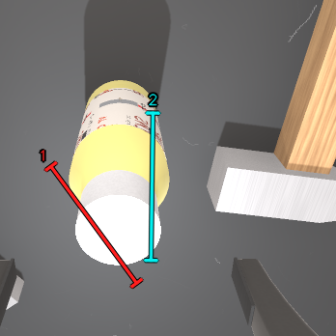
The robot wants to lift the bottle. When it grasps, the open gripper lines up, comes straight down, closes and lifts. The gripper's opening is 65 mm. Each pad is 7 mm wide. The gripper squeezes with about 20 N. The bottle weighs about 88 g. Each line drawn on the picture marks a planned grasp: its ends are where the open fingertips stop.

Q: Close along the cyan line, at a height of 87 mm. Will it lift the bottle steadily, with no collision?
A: No
